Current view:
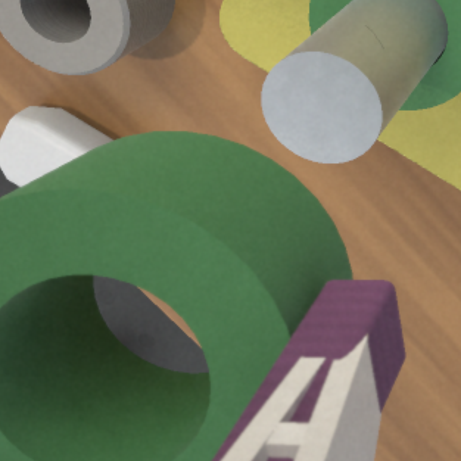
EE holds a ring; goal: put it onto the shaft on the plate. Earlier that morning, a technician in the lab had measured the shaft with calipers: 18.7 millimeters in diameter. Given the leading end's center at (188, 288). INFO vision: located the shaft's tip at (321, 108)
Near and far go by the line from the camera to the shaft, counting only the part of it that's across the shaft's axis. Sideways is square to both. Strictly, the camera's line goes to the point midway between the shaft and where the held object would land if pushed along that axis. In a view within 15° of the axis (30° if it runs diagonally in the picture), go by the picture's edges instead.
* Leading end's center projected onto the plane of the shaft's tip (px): (346, 109)

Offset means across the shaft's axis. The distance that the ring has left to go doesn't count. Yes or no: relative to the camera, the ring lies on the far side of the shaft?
No

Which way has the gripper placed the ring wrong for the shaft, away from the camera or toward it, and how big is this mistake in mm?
Toward the camera, 3 mm.

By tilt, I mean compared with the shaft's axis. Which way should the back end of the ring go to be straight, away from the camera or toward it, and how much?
Away from the camera, 10 degrees.
